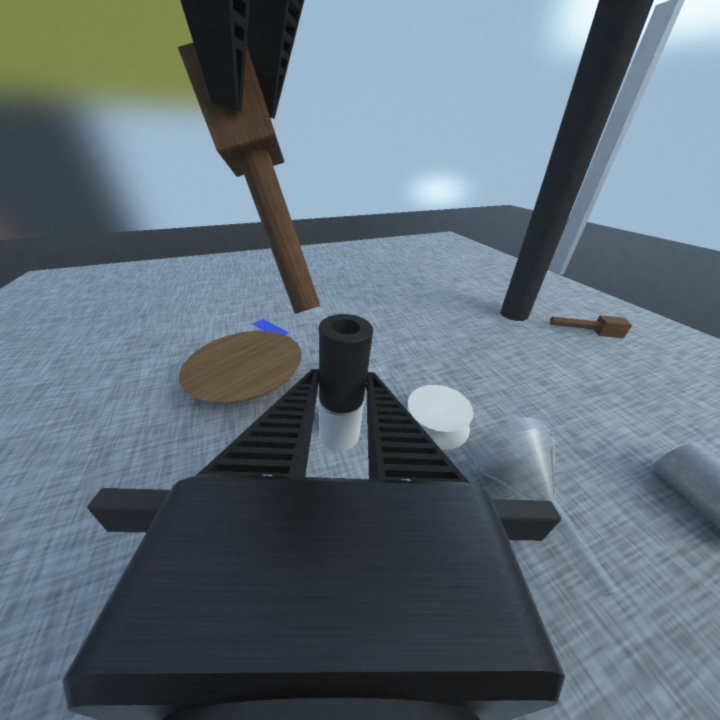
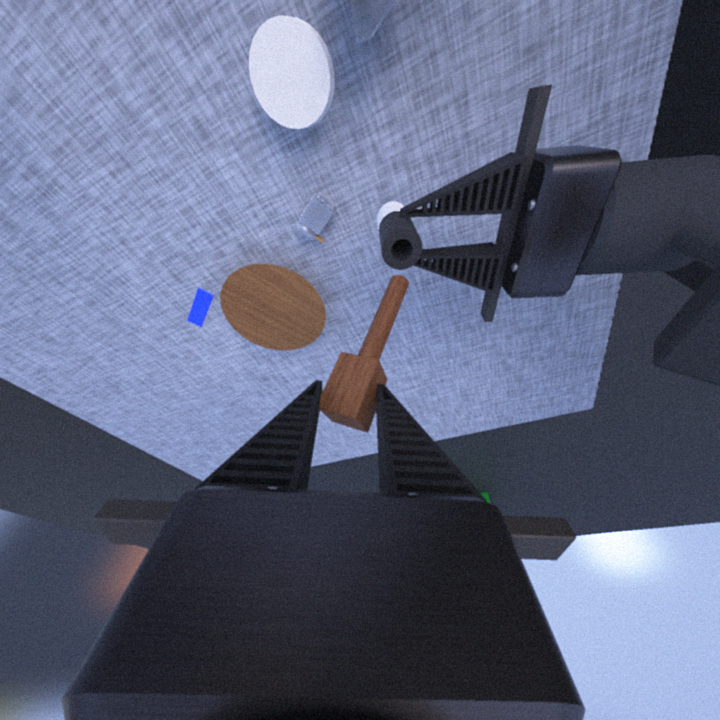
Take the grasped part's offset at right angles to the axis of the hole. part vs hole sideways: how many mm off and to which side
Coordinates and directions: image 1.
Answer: 16.4 mm, left

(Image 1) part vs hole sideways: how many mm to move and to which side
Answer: 16.4 mm, right

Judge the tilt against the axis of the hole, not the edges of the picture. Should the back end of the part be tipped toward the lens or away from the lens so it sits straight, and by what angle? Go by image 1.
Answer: Toward the lens, 25°

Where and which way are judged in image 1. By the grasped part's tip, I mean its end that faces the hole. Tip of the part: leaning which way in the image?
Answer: Right

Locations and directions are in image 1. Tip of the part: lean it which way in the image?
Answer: Left

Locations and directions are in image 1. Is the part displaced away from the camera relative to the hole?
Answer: Yes
